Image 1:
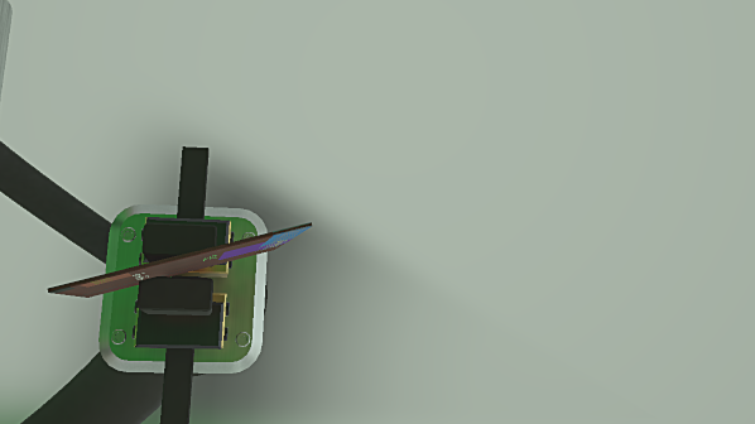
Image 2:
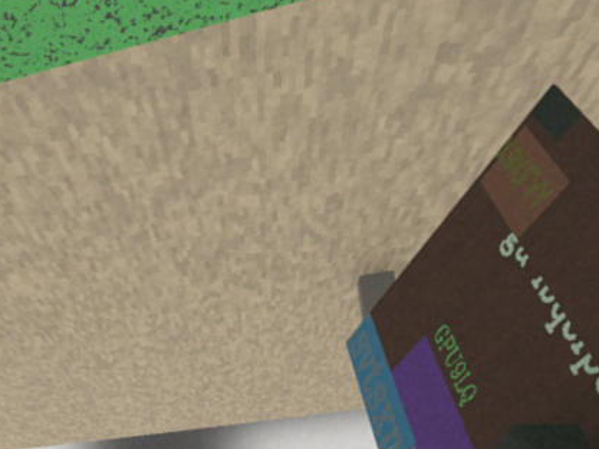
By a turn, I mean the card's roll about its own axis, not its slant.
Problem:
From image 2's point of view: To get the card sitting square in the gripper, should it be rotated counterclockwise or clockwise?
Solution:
counterclockwise
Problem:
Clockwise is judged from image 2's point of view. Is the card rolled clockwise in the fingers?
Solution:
yes
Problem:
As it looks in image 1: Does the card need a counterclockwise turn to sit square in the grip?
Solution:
no
